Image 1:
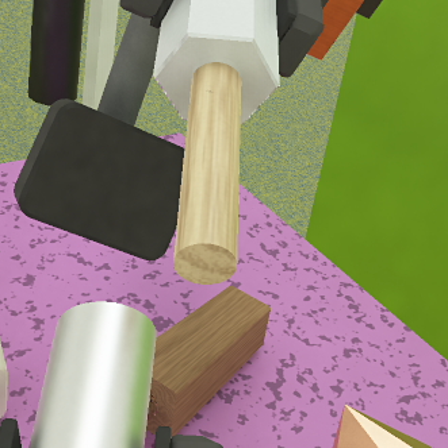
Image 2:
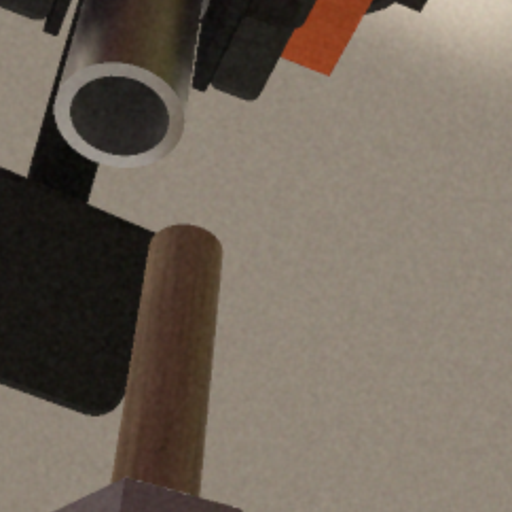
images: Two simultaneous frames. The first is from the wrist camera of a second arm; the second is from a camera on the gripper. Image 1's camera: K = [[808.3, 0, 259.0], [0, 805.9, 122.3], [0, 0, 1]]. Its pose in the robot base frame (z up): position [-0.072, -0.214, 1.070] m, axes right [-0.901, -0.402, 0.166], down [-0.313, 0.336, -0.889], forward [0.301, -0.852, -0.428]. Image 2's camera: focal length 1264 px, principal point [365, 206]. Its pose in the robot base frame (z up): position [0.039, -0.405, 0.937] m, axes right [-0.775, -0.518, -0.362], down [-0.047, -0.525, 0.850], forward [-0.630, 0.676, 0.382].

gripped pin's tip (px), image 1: [205, 264]
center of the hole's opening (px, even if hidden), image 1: [106, 332]
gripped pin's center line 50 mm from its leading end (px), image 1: [218, 50]
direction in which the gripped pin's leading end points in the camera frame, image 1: [0.00, 0.65, -0.76]
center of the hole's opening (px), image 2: [119, 116]
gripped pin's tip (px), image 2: [186, 252]
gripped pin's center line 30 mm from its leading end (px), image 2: [159, 457]
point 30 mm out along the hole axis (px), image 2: [77, 312]
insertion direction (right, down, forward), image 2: [-0.02, -0.64, 0.76]
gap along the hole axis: 2.4 mm
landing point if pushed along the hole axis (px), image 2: [187, 238]
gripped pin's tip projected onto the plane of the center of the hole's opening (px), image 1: [204, 278]
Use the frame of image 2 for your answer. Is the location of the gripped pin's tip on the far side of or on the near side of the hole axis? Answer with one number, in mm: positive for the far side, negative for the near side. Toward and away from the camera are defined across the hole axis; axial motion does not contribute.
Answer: 15.9
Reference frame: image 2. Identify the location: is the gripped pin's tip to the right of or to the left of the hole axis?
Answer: right
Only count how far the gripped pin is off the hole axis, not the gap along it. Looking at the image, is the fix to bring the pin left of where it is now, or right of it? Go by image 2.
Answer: The fix is to bring it left.
